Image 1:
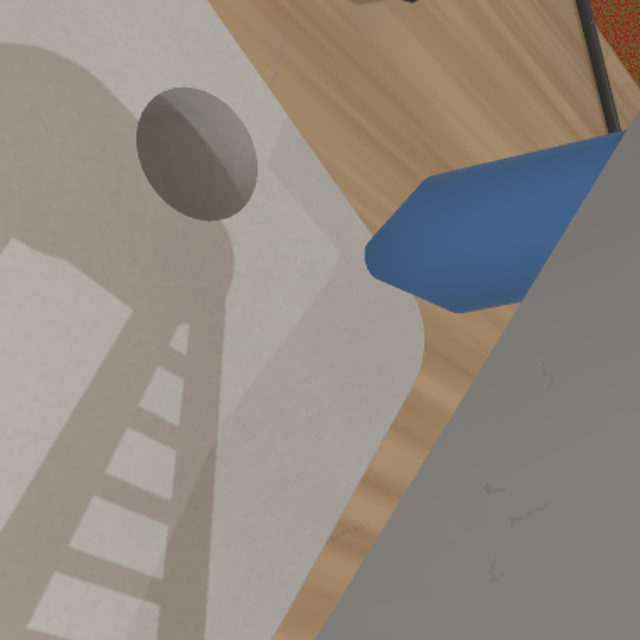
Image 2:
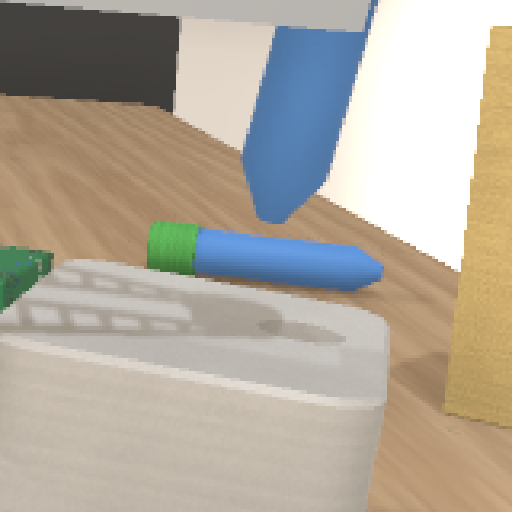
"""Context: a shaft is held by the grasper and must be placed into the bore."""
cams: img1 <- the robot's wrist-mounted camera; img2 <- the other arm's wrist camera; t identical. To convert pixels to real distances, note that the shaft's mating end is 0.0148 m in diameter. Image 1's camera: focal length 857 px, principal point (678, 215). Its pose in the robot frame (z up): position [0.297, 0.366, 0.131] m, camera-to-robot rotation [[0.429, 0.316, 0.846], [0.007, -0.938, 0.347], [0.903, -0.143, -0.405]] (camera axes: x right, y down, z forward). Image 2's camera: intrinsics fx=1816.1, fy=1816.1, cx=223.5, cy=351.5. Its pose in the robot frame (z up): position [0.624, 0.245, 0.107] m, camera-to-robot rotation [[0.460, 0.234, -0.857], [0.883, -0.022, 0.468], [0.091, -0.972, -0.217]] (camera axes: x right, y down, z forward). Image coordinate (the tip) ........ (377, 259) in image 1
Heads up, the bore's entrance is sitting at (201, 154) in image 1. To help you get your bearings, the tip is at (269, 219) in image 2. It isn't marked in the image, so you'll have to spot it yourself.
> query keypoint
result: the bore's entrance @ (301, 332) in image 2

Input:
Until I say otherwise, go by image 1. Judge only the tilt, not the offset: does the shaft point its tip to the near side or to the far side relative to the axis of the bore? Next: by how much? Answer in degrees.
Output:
Near side, 7°
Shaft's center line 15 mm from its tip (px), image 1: (503, 232)
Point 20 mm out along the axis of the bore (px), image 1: (337, 114)
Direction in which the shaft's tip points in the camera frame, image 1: [-0.95, 0.20, 0.23]
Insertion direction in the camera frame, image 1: [-0.92, 0.19, 0.35]
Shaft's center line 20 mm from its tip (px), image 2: (301, 104)
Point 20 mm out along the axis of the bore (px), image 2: (321, 221)
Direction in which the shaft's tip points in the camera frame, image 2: [-0.26, 0.92, 0.29]
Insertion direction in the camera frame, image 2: [-0.16, 0.96, 0.22]
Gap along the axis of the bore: 20.7 mm
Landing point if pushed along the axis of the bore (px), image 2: (248, 339)
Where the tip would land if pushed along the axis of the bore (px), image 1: (234, 289)
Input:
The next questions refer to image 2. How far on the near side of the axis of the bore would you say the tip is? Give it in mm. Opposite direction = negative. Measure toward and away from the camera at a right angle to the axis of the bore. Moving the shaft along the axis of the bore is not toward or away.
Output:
13.5
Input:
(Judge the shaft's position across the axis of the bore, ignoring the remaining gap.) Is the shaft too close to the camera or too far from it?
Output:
Too close
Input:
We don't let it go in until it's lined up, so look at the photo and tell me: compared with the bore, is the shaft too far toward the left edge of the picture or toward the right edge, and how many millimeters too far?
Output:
Toward the left edge, 8.7 mm
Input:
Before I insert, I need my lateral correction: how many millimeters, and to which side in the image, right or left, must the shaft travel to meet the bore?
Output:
8.7 mm, right
